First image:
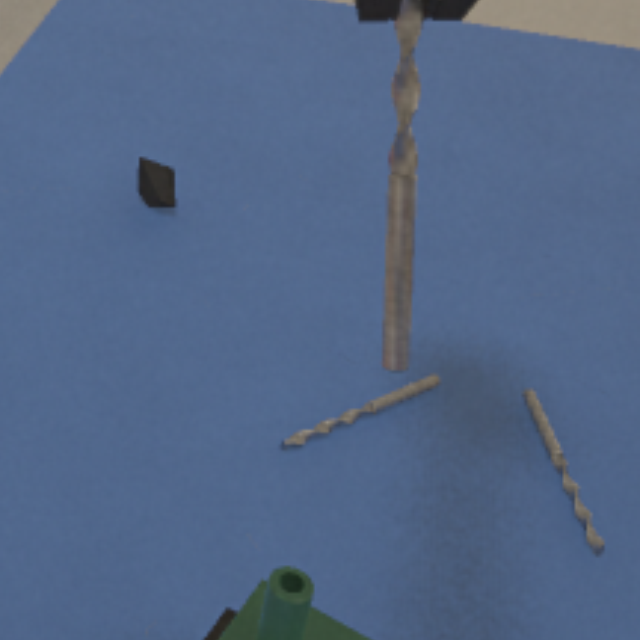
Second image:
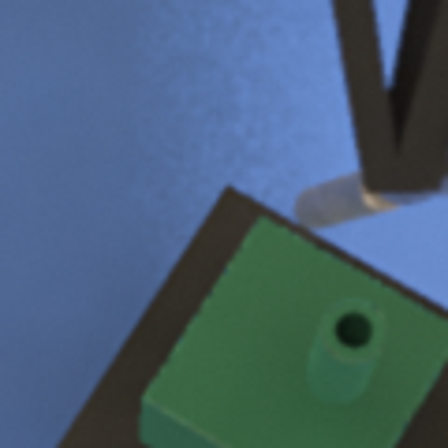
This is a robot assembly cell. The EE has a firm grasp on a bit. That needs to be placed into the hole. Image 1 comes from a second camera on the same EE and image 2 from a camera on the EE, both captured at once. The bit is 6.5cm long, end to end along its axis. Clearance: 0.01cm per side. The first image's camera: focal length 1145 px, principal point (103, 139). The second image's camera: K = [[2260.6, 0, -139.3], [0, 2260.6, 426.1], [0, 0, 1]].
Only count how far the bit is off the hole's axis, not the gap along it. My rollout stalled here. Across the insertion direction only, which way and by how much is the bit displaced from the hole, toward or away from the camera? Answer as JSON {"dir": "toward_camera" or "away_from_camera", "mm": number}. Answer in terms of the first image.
{"dir": "away_from_camera", "mm": 3.5}
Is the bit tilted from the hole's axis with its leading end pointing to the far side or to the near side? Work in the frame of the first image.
near side
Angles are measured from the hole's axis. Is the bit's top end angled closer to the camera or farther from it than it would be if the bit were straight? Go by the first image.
It's angled farther from the camera.
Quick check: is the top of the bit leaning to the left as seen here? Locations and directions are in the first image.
Yes.
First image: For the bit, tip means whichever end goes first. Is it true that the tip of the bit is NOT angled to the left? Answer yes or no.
yes
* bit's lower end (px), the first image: (395, 368)
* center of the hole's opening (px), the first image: (291, 582)
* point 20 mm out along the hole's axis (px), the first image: (312, 490)
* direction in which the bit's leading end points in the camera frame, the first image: [0.01, 0.98, 0.19]
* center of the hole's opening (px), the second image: (354, 330)
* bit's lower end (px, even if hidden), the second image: (314, 208)
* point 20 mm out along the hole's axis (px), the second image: (374, 275)
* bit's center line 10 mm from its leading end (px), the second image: (336, 201)
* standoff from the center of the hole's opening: 44.0 mm
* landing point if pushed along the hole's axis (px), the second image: (278, 339)
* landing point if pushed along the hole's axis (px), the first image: (341, 582)
